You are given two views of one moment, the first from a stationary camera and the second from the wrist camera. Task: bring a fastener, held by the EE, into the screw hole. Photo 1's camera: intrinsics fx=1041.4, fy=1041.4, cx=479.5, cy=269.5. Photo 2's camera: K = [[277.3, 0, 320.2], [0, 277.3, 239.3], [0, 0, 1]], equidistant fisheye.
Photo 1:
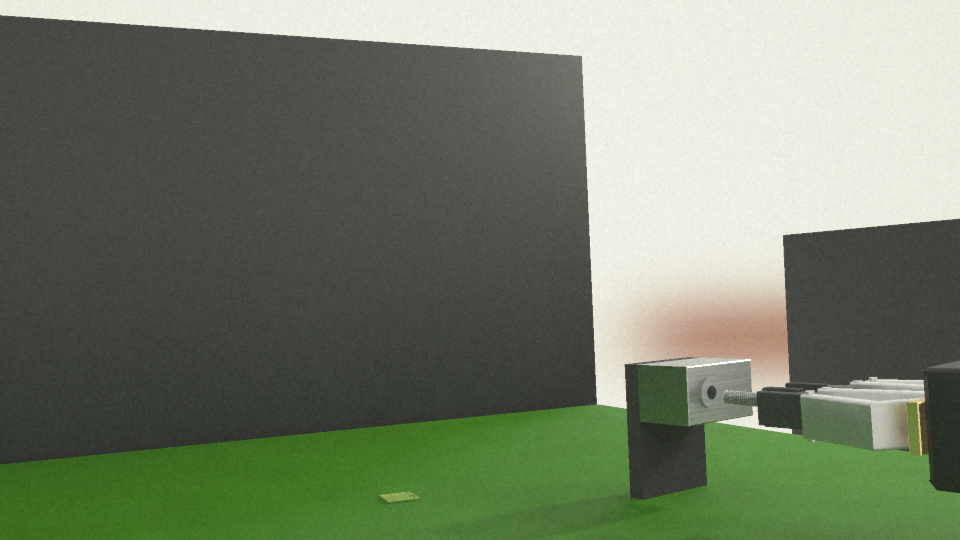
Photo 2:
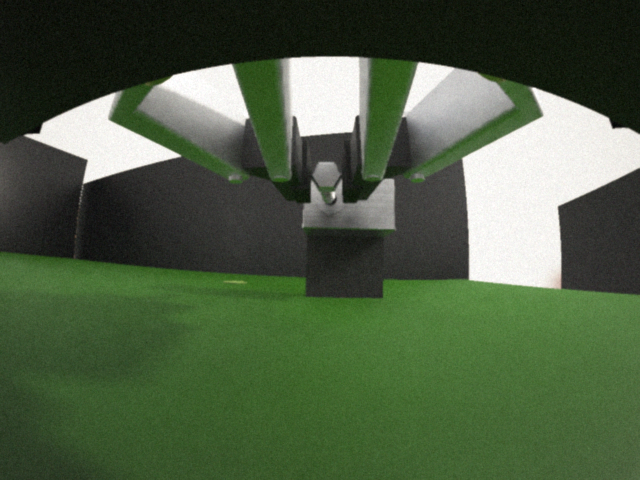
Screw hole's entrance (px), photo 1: (711, 392)
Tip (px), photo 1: (726, 396)
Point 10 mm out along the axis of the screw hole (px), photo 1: (725, 393)
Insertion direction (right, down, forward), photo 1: [-0.62, 0.04, 0.78]
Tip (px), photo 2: (327, 197)
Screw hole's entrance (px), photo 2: (330, 199)
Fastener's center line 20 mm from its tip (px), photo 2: (327, 187)
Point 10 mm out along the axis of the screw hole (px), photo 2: (330, 195)
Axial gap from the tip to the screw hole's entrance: 12.2 mm
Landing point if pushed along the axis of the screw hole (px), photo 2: (327, 202)
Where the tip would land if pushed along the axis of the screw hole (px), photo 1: (710, 395)
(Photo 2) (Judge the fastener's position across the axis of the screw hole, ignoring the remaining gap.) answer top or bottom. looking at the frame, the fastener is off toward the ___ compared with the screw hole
bottom
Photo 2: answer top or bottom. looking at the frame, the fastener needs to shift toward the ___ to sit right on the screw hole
top
